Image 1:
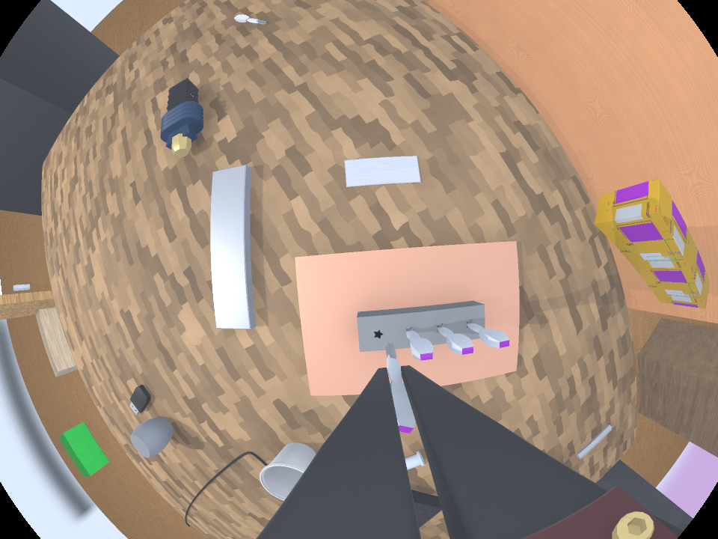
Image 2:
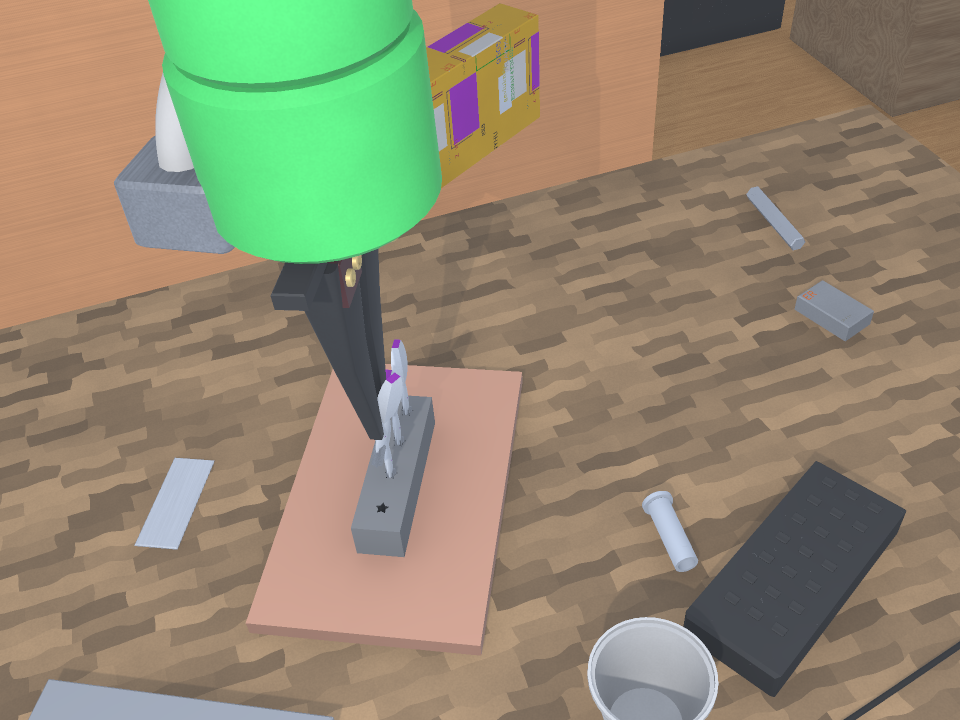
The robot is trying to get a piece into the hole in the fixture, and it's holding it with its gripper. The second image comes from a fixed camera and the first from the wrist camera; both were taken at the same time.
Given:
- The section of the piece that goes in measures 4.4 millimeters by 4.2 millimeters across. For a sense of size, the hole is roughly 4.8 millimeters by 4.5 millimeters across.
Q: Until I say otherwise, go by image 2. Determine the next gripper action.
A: Tilt the piece's back end 13° left and 5° away from the camera, pivoting on its tip. Turn it 27° counterclockwise, as seen from its back end. Move the piece 1 mm left and 4 mm toward the camera. Then guide it straight in.
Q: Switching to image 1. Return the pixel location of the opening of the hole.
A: (378,334)
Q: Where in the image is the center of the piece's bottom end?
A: (390,345)
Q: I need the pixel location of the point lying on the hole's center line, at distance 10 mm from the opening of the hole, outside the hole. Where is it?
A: (379,339)
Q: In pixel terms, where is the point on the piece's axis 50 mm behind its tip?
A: (404,428)
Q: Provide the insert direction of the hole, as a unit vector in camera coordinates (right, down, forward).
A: [0.03, -0.01, 1.00]
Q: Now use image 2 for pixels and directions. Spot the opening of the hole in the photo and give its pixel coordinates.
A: (382,508)
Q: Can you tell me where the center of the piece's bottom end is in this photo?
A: (376,463)
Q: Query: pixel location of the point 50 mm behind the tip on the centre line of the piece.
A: (393,378)
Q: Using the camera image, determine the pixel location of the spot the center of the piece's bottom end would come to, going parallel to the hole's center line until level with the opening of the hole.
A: (383,499)
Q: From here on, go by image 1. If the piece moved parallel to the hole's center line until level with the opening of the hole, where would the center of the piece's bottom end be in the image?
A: (386,333)
